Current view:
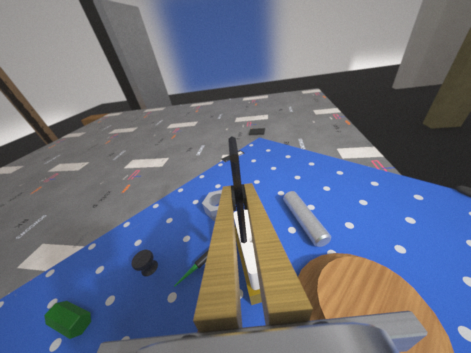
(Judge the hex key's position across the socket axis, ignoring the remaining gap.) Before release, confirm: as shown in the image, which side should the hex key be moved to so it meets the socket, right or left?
Right
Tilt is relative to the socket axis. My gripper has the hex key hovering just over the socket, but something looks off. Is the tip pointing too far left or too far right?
Too far left.
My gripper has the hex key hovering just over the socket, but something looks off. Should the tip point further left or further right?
Further right.
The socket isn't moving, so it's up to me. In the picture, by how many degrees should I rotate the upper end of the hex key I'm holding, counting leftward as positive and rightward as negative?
3°
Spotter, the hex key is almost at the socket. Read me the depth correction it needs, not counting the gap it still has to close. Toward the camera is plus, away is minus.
-6.5 mm
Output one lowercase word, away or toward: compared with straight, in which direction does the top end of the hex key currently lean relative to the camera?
away
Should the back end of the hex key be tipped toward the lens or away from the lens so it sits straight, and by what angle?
Toward the lens, 5°
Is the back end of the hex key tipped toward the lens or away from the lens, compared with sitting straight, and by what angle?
Away from the lens, 5°
